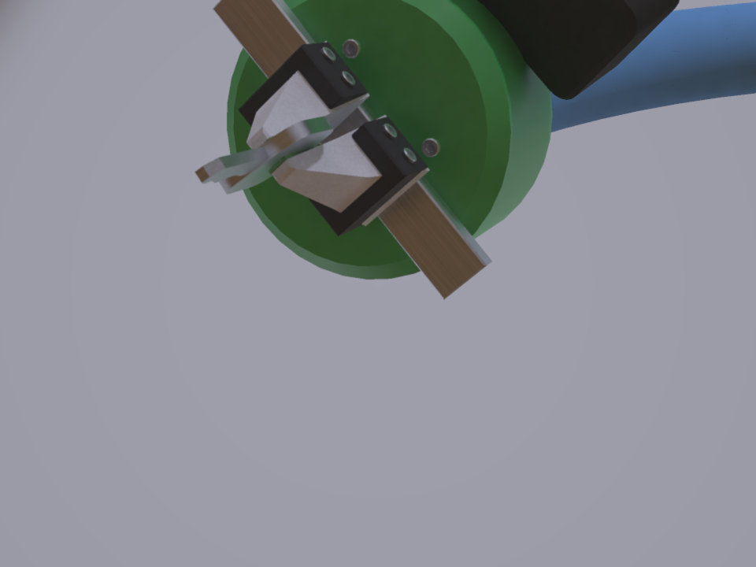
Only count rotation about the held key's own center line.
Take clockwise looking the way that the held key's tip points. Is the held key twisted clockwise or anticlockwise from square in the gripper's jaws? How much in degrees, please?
anticlockwise, 7 deg

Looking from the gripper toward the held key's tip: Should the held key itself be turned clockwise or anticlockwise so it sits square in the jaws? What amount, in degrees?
clockwise, 7 deg
